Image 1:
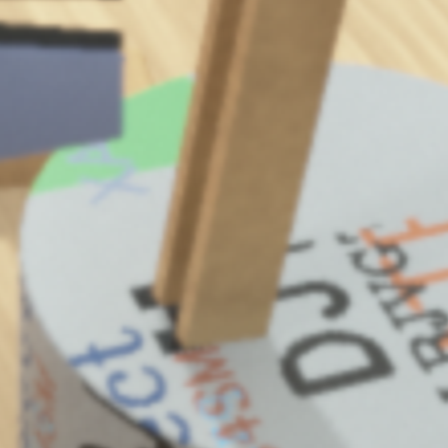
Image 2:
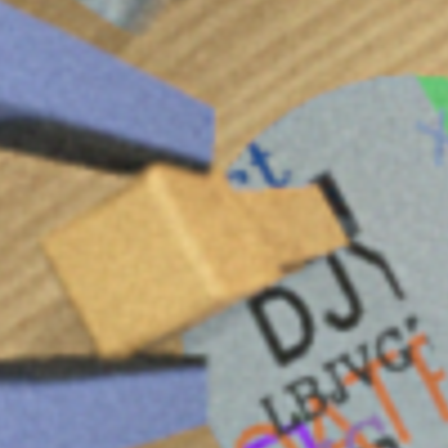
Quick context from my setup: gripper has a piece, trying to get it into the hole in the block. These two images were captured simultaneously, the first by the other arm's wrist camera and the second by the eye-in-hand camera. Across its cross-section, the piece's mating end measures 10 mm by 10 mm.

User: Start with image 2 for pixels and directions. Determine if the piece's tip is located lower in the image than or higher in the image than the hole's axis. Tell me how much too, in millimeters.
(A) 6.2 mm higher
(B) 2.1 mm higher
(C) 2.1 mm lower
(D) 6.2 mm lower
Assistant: C
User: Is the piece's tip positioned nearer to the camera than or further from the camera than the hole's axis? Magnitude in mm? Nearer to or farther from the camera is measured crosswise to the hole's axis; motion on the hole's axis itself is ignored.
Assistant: Further, 0.8 mm
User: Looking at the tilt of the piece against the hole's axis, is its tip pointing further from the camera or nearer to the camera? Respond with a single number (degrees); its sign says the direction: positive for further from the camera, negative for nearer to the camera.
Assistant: 7
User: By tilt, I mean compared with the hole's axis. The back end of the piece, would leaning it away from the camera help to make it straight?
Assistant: Yes
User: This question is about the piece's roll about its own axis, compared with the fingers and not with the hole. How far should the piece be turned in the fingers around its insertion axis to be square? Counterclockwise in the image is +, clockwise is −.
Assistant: -30°
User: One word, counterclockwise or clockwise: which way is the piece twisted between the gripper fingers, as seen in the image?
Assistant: counterclockwise
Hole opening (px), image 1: (193,311)
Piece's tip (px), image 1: (208,314)
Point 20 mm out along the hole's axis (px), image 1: (203,174)
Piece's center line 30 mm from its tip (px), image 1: (257,91)
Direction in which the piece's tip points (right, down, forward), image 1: [-0.15, 0.84, 0.52]
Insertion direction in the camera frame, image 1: [-0.04, 0.80, 0.59]
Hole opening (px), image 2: (314,218)
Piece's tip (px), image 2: (305,230)
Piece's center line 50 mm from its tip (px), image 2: (222,248)
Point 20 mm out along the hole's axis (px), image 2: (273,209)
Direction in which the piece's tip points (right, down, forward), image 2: [0.26, -0.08, 0.96]
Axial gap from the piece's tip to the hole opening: 1.0 mm
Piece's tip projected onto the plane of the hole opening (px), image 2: (307,230)
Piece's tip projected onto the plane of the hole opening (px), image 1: (208,320)
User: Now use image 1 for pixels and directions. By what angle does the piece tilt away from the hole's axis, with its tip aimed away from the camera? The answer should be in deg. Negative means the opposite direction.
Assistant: -5
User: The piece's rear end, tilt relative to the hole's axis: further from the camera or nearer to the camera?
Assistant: Further
